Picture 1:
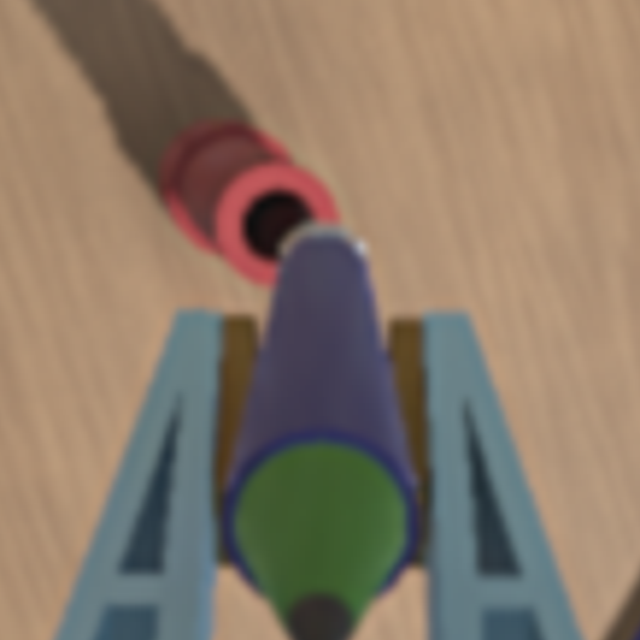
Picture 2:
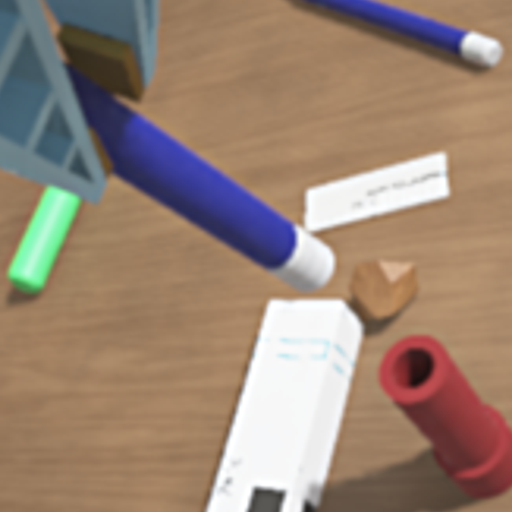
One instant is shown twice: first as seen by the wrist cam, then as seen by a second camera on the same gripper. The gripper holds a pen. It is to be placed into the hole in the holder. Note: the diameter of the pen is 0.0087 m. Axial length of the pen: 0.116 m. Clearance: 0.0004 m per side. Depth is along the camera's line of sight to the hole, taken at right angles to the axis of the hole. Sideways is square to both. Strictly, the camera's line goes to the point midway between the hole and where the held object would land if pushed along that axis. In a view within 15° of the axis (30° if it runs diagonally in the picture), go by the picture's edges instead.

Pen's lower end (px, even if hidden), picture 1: [323, 264]
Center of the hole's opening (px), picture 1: [278, 226]
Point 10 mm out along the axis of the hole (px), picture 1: [292, 236]
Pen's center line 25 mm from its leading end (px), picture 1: [323, 299]
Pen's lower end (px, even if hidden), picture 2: [314, 270]
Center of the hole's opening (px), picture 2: [413, 367]
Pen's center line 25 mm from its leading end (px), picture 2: [226, 211]
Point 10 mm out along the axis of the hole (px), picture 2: [395, 346]
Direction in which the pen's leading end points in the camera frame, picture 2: [0.56, 0.34, 0.75]
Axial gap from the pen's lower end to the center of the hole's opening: 42.3 mm
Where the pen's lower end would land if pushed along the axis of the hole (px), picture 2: [402, 376]
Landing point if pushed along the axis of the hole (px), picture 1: [259, 214]
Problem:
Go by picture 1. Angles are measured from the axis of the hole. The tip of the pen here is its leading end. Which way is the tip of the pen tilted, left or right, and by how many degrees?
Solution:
Right, 11 degrees
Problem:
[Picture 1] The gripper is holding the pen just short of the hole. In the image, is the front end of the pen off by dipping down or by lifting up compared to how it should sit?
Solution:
down
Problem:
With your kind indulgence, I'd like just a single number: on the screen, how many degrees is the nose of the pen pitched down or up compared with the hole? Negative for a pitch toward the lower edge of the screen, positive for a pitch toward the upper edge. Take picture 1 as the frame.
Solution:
-2°
